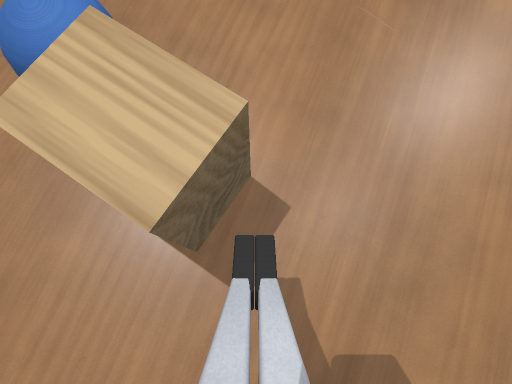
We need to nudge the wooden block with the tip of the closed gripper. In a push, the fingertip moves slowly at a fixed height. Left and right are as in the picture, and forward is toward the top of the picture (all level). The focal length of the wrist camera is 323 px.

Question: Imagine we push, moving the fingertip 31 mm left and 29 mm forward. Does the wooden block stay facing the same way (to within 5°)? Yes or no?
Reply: Yes

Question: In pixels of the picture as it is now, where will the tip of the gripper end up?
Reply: (171, 165)

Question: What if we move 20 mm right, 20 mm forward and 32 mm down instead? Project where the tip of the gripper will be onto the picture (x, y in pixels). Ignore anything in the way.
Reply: (297, 208)

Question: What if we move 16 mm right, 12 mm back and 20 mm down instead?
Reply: (295, 278)

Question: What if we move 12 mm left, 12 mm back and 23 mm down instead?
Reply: (224, 279)

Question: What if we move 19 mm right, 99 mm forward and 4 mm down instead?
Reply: (299, 18)

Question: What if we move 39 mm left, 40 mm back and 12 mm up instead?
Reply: (117, 383)

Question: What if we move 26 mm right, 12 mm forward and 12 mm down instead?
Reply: (319, 217)

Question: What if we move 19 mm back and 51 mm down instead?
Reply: (254, 293)
